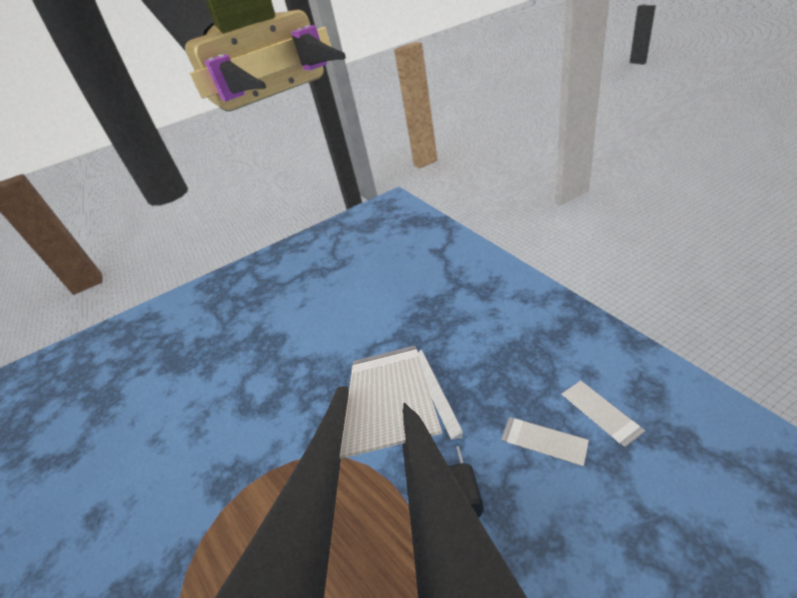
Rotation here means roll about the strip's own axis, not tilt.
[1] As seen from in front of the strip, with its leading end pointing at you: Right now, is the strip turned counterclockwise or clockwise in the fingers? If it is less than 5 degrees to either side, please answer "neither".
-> Clockwise

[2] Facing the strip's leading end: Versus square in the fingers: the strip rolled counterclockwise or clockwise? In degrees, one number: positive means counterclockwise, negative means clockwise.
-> -15

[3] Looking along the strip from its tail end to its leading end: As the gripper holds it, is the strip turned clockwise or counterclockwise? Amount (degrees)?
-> Counterclockwise, 15 degrees

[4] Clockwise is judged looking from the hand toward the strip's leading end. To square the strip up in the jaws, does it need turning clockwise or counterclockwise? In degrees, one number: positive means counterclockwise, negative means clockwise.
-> -15
